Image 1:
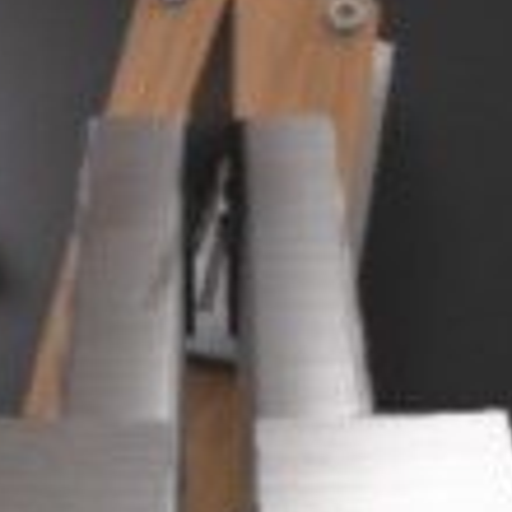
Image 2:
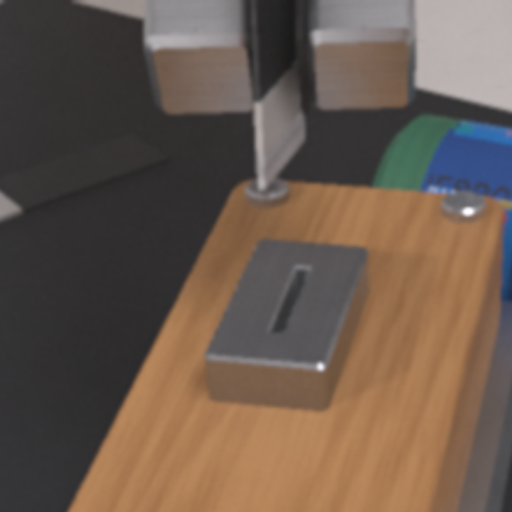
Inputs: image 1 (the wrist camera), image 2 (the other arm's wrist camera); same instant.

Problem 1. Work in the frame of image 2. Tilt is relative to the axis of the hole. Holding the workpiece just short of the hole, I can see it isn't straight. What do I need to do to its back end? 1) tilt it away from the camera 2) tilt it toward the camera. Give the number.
2
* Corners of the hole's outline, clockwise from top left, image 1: (220, 212), (231, 215), (210, 311), (198, 309)
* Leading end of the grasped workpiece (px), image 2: (282, 163)
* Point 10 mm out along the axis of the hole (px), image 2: (286, 224)

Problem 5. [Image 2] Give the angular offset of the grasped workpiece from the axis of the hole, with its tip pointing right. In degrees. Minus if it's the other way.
-0.8
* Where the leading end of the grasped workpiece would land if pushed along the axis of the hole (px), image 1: (215, 260)
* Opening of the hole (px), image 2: (290, 298)
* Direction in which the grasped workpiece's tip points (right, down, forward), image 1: [0.02, 0.56, 0.83]

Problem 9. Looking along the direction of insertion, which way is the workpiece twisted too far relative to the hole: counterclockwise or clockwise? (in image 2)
clockwise

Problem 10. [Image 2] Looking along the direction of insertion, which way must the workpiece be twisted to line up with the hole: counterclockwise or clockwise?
counterclockwise
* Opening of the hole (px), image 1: (215, 261)
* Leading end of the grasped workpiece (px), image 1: (215, 206)
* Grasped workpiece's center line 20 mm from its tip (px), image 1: (214, 140)

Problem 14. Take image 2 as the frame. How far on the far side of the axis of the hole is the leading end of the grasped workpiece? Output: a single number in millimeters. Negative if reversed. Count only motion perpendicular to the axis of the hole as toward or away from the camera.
-0.2
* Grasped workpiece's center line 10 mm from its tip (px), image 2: (279, 78)

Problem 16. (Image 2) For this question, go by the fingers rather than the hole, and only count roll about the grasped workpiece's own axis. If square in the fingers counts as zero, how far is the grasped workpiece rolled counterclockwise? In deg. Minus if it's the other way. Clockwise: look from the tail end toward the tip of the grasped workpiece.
-17.7
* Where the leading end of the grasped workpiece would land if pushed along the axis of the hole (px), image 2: (289, 298)
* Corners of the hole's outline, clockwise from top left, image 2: (296, 266), (309, 267), (282, 331), (269, 330)
